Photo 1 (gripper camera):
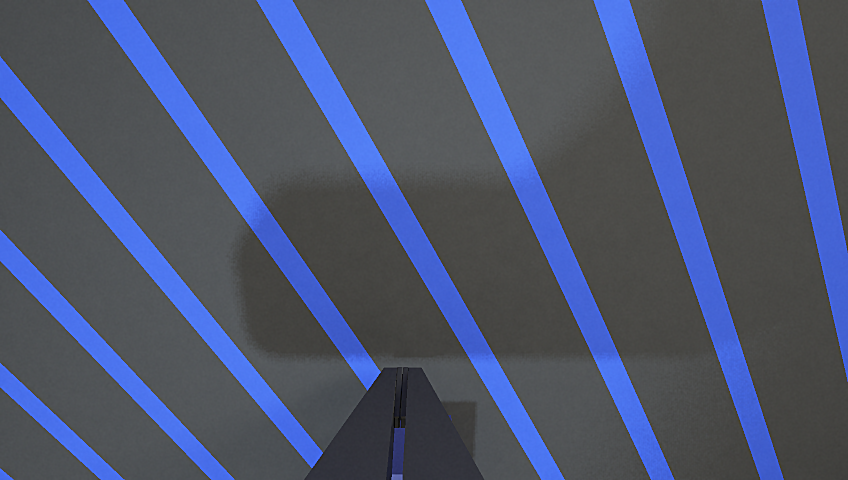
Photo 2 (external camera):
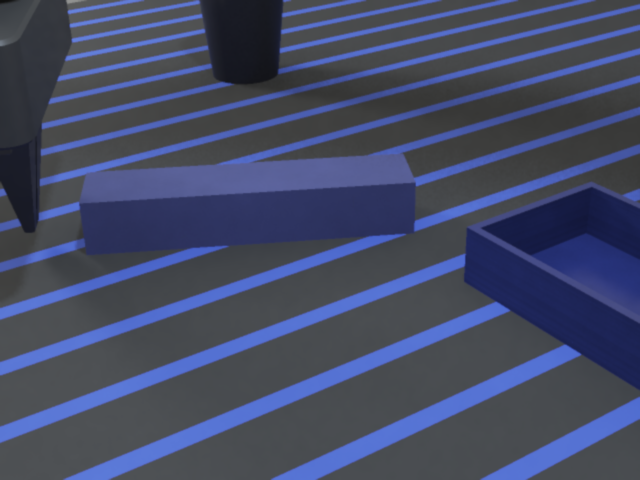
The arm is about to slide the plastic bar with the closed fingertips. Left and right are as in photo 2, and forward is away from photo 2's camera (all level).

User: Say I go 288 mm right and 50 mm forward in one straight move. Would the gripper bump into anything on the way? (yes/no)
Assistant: yes
